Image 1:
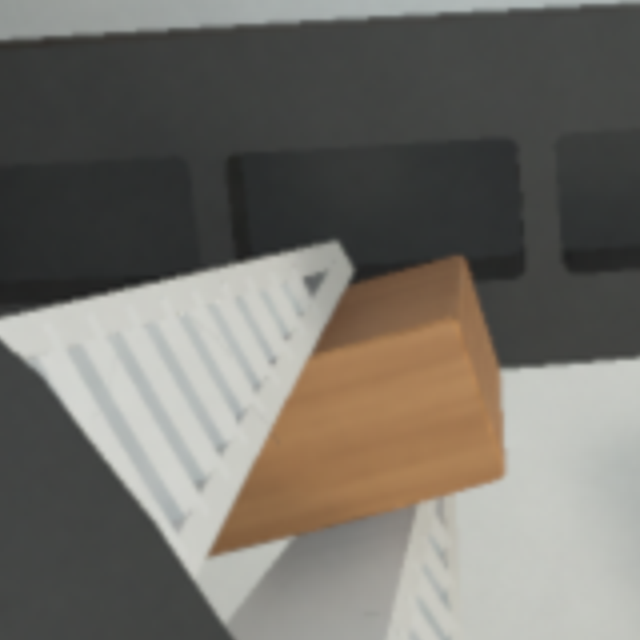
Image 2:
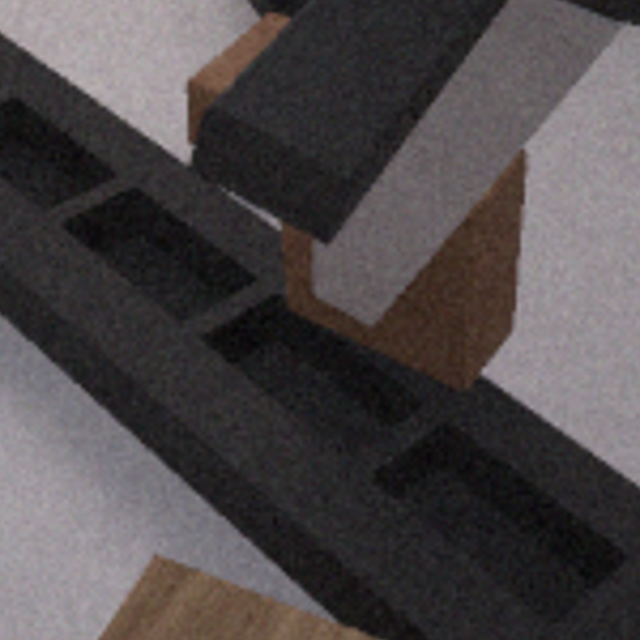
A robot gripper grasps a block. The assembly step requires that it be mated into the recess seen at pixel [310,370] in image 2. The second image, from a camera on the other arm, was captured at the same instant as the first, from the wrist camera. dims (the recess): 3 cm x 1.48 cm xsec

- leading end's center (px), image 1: (347, 356)
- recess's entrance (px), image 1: (375, 217)
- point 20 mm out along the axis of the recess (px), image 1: (358, 273)
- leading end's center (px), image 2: (399, 318)
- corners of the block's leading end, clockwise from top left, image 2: (340, 251), (515, 328), (464, 394), (285, 309)
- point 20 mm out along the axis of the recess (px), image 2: (314, 258)
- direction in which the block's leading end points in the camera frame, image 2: [0.06, 0.69, 0.72]
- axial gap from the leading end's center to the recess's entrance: 4.4 mm
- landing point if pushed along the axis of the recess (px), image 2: (396, 342)
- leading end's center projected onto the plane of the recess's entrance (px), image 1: (351, 342)
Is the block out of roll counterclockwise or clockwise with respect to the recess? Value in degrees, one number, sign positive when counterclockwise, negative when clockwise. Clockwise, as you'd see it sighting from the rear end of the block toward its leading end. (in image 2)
12
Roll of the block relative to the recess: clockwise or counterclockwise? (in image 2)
counterclockwise
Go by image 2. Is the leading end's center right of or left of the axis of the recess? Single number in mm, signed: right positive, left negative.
11.7
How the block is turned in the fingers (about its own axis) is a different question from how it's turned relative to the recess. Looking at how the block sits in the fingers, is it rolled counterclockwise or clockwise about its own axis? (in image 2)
clockwise
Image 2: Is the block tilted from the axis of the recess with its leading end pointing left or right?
right
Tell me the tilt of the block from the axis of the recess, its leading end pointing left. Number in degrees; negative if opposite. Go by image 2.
-4
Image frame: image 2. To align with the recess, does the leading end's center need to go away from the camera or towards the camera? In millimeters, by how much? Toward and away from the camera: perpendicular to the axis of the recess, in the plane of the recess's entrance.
towards, 6.9 mm
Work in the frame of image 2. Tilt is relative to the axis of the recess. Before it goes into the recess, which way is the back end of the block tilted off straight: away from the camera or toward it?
The back end is tilted 5° toward the camera.
